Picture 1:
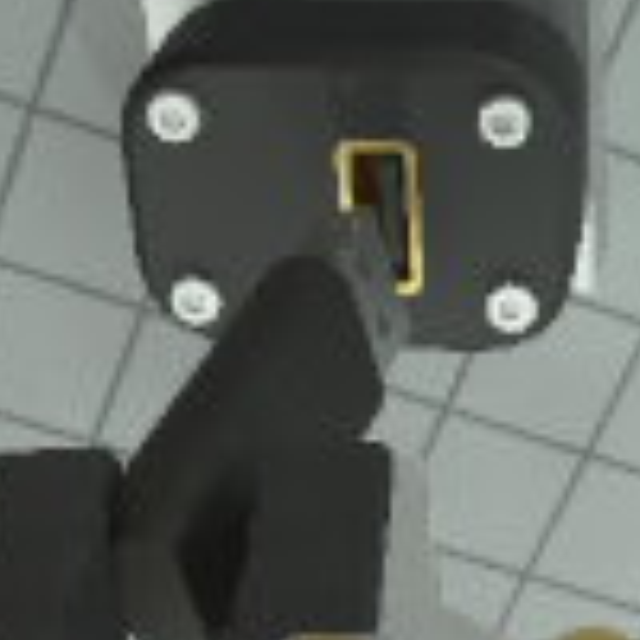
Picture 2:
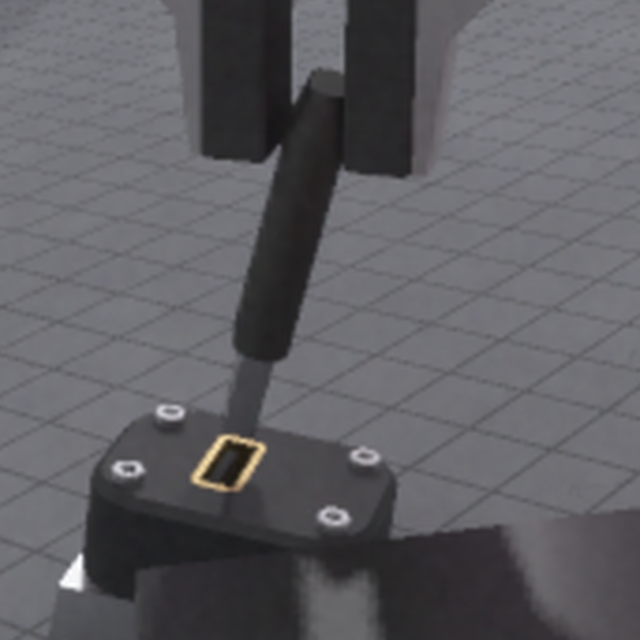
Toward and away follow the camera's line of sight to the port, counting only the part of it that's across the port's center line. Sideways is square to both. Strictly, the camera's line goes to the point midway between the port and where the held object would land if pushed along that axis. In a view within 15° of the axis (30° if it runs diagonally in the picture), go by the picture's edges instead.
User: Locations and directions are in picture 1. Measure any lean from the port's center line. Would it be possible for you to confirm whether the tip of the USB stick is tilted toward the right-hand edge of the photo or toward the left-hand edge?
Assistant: It is tilted toward the right-hand edge.
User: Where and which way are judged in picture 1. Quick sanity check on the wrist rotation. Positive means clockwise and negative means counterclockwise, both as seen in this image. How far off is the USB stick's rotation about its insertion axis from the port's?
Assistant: -13°
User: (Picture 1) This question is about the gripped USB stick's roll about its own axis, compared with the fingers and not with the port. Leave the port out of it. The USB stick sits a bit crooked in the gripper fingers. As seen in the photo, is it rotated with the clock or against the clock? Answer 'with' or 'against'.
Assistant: against
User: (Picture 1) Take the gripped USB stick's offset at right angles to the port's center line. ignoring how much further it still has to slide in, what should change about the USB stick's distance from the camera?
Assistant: make it closer
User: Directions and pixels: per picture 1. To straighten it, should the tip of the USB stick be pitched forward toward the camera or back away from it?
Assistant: The tip should be pitched back away from the camera.
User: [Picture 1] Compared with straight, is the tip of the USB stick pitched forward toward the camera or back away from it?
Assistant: The tip is pitched forward toward the camera.
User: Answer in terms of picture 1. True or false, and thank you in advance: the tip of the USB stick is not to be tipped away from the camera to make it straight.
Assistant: False
